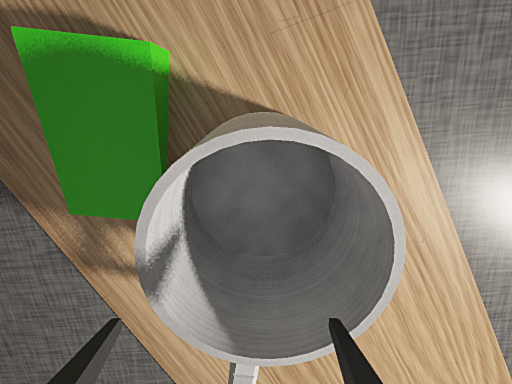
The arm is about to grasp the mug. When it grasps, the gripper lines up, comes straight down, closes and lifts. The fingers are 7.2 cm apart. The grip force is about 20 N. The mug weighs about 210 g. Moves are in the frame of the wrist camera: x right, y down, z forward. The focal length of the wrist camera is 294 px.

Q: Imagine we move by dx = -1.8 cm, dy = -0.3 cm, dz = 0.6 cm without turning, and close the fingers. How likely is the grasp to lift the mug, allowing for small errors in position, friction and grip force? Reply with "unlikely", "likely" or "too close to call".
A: likely

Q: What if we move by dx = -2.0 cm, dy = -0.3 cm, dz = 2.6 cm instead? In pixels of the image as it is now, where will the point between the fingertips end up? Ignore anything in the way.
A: (186, 289)

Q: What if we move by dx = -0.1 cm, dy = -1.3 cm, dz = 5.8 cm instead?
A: (233, 251)

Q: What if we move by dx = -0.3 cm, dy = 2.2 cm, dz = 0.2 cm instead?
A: (217, 379)

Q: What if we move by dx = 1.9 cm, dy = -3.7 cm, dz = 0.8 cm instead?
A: (278, 213)

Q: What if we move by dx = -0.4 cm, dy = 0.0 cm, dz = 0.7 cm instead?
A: (215, 313)

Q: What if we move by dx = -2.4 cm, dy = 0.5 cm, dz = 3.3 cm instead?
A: (181, 300)

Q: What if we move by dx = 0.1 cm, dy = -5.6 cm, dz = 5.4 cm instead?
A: (237, 171)
